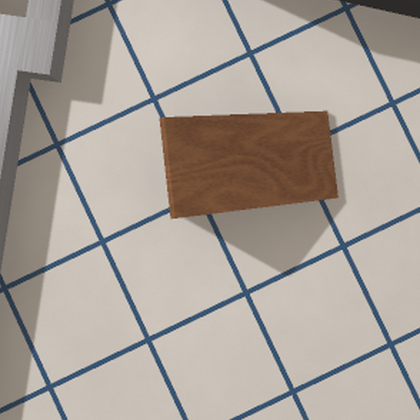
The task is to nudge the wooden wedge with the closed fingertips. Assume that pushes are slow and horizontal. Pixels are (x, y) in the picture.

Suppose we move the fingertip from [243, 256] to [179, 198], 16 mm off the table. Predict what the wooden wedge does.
It slides, and turns clockwise by about 25° (seen from above).
